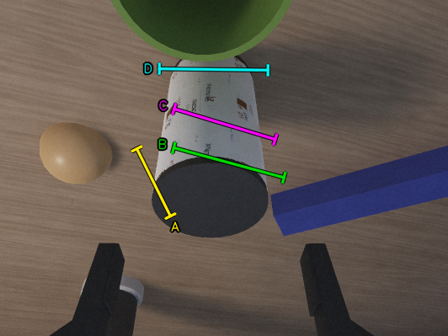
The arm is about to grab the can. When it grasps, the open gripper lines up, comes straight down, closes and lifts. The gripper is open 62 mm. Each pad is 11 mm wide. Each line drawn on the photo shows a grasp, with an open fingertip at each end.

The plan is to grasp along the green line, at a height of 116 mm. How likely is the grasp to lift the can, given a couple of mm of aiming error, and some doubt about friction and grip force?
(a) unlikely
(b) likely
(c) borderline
a
